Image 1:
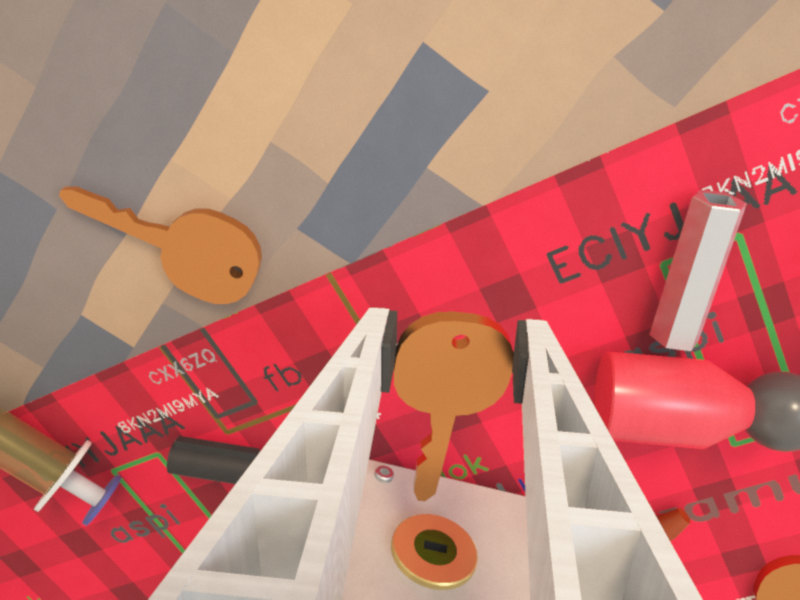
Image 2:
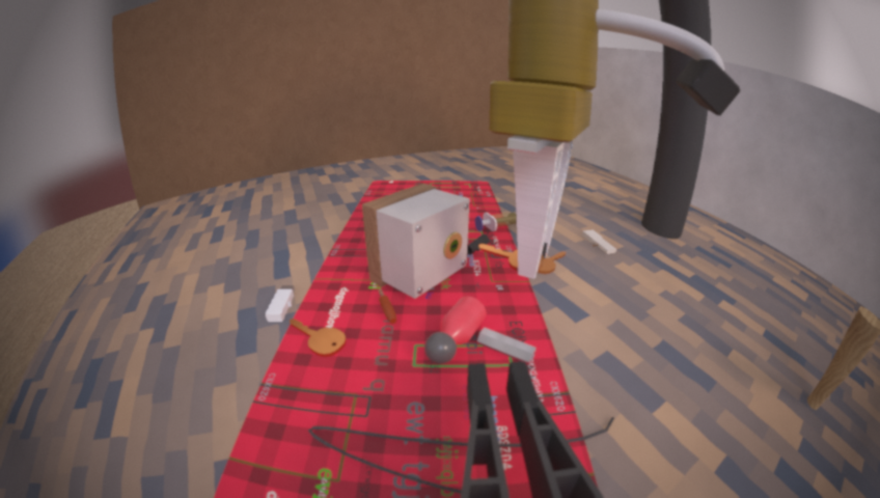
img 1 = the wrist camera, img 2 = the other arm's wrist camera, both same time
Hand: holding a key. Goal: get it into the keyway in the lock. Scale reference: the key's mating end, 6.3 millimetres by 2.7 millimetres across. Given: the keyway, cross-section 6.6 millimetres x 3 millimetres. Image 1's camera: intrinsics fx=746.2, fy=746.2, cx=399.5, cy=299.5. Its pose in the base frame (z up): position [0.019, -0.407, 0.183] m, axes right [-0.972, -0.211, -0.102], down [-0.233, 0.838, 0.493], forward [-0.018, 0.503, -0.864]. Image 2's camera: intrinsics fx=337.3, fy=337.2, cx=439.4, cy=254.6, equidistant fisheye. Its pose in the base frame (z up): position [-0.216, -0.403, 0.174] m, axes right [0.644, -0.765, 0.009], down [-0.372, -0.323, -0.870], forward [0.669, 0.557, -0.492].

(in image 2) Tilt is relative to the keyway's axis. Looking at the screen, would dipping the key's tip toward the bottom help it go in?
No
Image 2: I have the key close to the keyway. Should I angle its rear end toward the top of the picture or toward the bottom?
Bottom
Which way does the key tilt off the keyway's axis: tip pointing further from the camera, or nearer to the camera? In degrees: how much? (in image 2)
nearer, 2 deg
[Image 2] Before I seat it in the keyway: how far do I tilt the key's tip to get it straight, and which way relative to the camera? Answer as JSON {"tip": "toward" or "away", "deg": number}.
{"tip": "away", "deg": 2}
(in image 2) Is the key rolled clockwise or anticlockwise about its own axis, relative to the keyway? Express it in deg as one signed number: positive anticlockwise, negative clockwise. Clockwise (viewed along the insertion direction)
9
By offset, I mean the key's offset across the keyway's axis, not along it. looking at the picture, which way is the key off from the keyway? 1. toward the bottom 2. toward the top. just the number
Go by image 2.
2
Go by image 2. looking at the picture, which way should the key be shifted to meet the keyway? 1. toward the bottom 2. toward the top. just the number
1
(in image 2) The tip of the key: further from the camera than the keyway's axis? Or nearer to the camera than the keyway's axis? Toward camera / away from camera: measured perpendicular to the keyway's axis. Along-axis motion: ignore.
further
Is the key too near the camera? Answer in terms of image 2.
No
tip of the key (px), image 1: (421, 497)
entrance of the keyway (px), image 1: (435, 547)
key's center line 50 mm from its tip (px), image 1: (458, 342)
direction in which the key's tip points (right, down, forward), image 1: [-0.15, 0.83, 0.53]
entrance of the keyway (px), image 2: (454, 246)
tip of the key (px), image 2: (479, 246)
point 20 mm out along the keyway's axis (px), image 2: (473, 253)
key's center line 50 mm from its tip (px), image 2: (533, 262)
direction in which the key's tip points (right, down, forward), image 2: [-0.80, -0.27, 0.53]
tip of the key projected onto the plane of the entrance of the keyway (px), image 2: (460, 239)
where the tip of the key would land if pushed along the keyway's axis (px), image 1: (404, 550)
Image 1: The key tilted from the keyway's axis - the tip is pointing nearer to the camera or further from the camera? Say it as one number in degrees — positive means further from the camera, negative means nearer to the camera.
3
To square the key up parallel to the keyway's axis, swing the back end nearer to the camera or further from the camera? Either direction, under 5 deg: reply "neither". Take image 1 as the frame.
neither
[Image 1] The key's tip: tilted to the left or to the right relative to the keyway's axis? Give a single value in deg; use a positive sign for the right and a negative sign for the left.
3
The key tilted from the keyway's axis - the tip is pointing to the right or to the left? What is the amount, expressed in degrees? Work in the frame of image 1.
right, 3 deg
